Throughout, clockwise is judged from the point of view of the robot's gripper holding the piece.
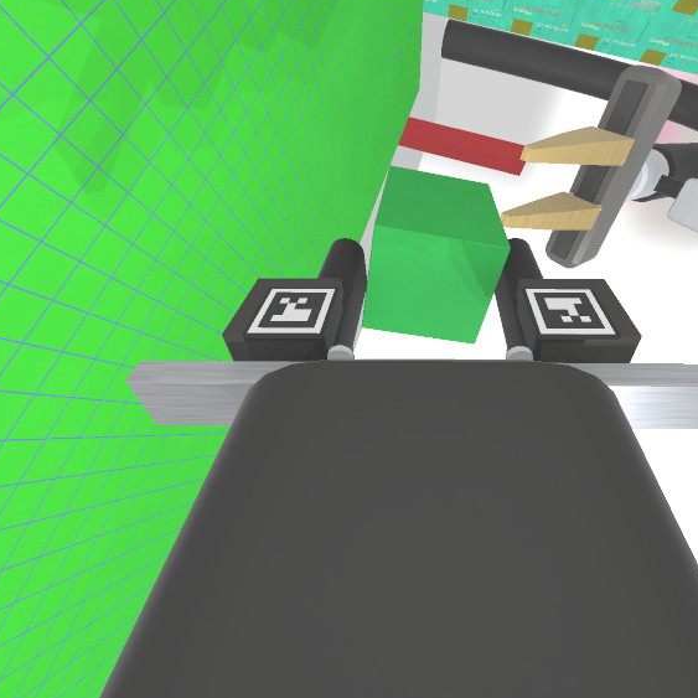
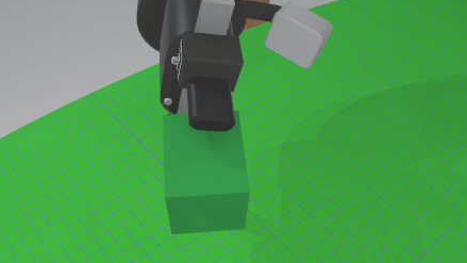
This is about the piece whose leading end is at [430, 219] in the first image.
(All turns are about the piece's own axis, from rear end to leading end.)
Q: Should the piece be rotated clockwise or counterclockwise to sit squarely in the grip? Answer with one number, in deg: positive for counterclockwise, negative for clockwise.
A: 11

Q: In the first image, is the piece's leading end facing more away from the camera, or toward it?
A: Away

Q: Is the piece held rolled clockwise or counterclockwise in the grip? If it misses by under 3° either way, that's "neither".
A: Clockwise
